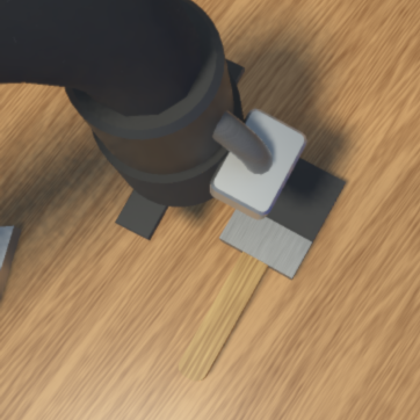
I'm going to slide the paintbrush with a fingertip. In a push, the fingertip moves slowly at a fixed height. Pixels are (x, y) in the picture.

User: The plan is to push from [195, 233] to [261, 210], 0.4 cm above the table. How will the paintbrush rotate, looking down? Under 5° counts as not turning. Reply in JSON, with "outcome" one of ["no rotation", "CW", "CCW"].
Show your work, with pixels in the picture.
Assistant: In the picture, it goes mostly right.
The center of mass is at [262, 247].
The push's line passes above the center of mass.
Pushing right, above the center of mass, turns it clockwise.
Answer: {"outcome": "CW"}
